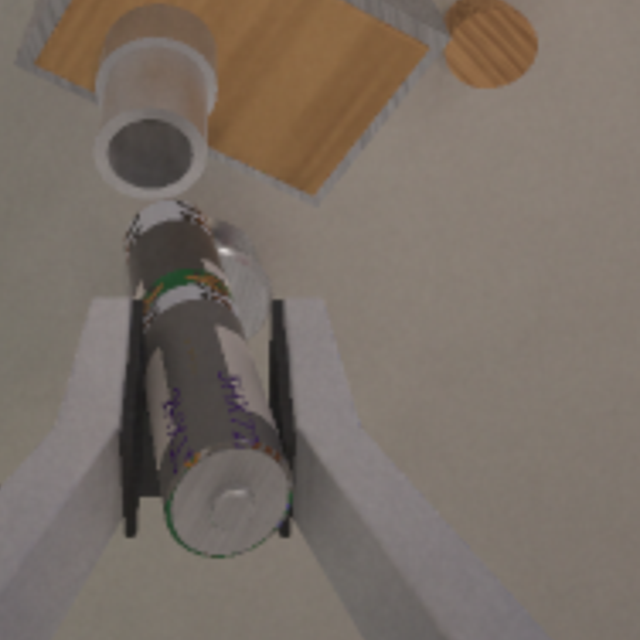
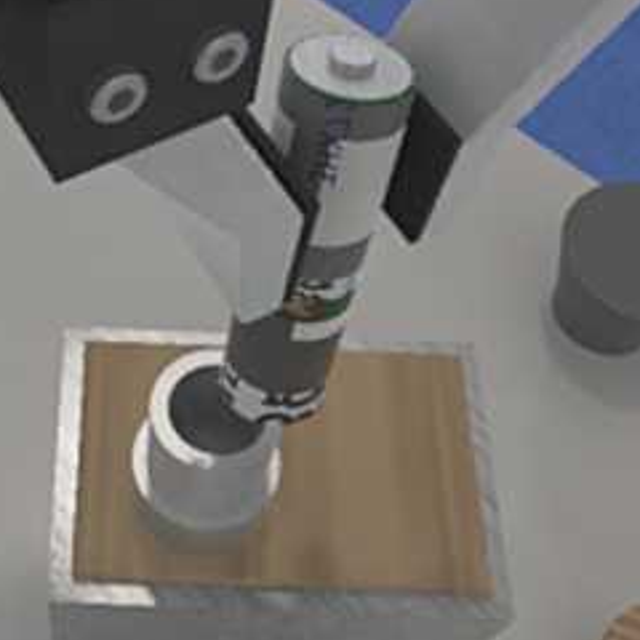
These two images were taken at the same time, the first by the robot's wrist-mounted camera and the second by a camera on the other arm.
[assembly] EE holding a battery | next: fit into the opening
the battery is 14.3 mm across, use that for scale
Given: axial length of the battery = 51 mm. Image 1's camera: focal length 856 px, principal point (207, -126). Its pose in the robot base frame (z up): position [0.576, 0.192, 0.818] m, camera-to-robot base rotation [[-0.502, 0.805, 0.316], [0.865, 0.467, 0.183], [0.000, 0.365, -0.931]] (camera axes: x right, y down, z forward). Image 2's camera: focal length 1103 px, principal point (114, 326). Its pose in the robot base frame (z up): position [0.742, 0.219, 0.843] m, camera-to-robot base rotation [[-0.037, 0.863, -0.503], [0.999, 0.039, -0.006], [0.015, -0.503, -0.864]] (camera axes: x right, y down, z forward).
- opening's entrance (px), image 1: (150, 154)
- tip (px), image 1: (167, 239)
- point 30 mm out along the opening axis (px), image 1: (137, 294)
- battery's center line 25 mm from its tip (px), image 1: (192, 343)
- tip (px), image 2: (270, 387)
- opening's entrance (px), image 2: (217, 408)
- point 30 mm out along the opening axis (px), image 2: (240, 304)
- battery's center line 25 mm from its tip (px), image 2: (305, 247)
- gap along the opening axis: 14 mm
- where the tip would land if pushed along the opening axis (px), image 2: (257, 430)
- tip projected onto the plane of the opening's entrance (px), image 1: (170, 180)
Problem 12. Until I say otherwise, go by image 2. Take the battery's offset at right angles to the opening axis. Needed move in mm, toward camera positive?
-2 mm
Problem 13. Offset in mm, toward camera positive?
2 mm
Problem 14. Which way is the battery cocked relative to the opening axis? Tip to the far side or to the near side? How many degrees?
near side, 16 deg
